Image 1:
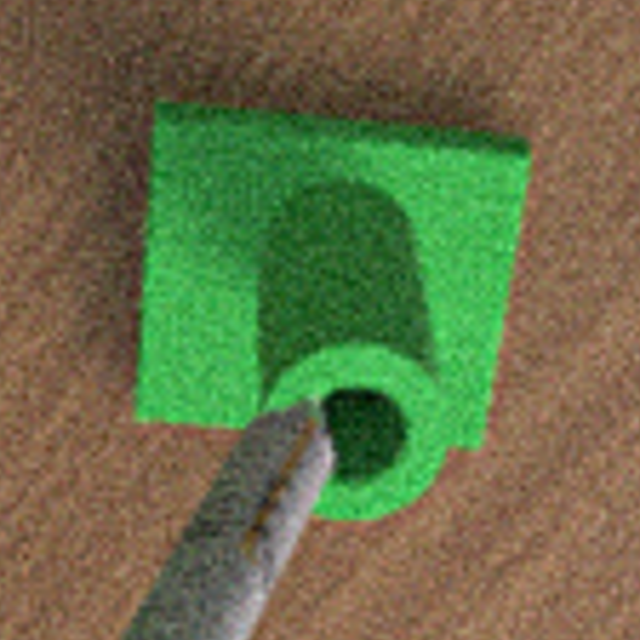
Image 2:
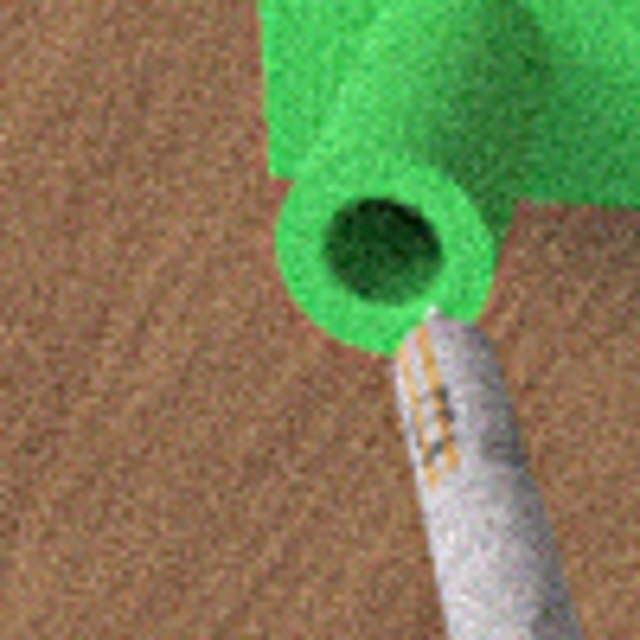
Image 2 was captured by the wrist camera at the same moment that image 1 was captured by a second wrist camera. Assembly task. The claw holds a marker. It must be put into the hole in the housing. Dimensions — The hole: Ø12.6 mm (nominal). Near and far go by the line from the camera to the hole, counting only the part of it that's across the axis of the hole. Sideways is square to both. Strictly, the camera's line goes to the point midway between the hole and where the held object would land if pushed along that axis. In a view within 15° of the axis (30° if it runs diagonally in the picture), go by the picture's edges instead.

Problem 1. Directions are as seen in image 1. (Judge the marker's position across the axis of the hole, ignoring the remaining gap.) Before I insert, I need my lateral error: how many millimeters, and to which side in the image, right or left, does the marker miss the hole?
4 mm, left

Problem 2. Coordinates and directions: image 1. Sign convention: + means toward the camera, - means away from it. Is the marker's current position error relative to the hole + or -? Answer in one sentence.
The error is +.

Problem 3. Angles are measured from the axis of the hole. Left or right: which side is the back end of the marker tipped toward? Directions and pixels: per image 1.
Left
